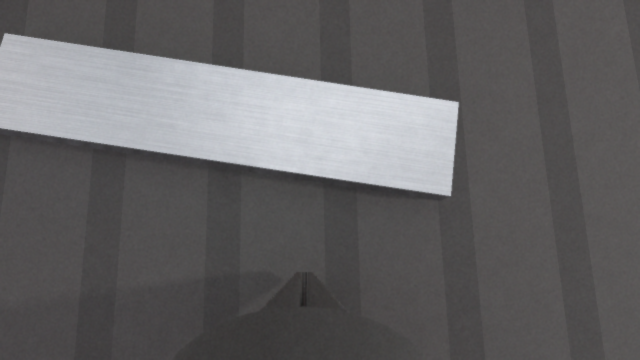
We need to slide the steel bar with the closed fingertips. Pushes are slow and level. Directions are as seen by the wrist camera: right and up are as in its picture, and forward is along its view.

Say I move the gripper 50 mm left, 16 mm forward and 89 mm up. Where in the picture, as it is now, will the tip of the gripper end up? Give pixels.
[189, 59]

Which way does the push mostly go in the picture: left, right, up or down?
up

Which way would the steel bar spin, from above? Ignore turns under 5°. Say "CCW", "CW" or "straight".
straight
